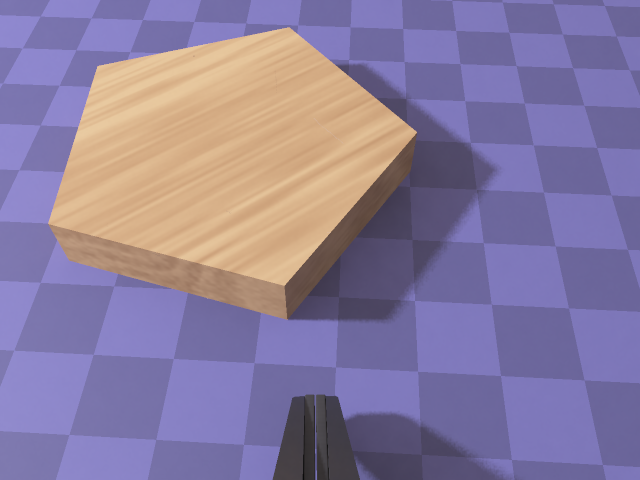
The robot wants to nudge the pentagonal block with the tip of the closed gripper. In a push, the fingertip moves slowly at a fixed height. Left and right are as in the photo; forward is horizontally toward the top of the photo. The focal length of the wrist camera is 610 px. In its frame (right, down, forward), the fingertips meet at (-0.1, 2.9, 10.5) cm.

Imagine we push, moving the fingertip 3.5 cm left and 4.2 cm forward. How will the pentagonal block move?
It slides, and turns clockwise by about 15° (seen from above).
